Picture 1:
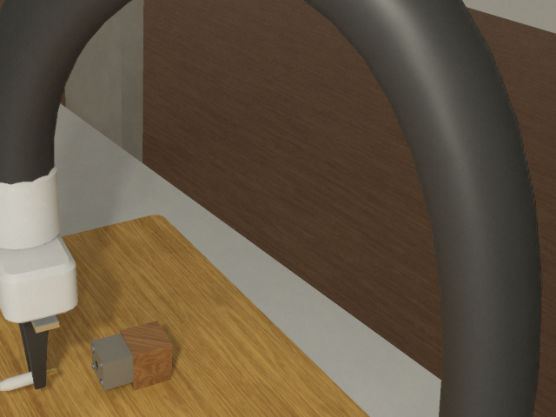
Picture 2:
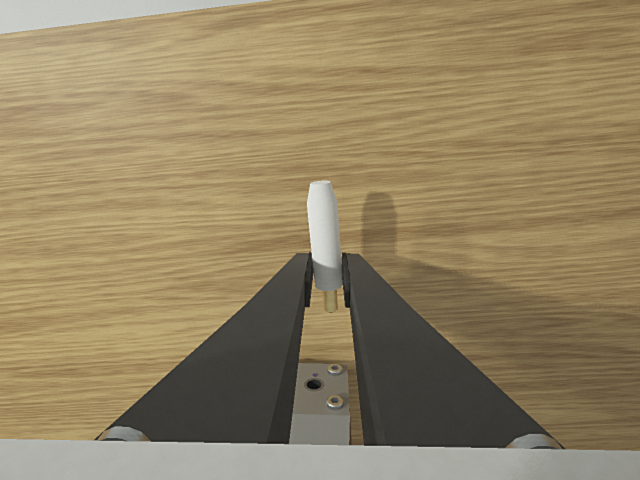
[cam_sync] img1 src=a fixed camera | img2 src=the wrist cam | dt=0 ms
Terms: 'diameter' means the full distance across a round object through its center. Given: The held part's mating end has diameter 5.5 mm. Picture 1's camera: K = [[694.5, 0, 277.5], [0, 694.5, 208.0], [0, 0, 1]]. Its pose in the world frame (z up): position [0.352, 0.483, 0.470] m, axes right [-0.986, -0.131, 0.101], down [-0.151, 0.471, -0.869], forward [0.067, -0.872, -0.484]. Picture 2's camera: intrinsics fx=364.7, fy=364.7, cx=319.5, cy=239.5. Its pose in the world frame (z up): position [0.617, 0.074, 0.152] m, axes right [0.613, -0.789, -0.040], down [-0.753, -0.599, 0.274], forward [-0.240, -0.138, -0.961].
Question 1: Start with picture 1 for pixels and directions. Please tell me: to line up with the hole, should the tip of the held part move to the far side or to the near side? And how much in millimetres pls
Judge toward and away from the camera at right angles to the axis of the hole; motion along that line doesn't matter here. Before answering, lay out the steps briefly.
Picture 1: tip at [57, 370], hole at [96, 364]
Picture 2: tip at [331, 310], hole at [314, 384]
Let g be the gap along the axis, d the offset away from picture 1's camera, and s the offset downward in picture 1
s ≈ -4.6 mm
In picture 1 it looks 34.2 mm out along the axis: 0.98 g + 0.21 d = 34.2
In picture 2 it looks 6.7 mm across the axis (right is positive): 0.77 d - 0.64 s = 6.7
Solving: g = 33.9 mm, d = 4.9 mm
=> 4.9 mm to the near side
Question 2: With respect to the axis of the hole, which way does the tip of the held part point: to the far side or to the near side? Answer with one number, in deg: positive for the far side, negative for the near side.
6
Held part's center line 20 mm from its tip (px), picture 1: [34, 376]
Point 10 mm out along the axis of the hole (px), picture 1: [85, 367]
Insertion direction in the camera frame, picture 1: [0.86, -0.17, 0.48]
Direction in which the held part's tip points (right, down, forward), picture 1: [0.81, -0.16, 0.57]
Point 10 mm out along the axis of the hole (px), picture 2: [313, 363]
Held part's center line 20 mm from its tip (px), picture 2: [327, 262]
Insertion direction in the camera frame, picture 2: [0.00, 0.96, 0.27]
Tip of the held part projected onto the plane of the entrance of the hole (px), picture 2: [330, 385]
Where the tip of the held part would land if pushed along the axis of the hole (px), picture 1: [94, 359]
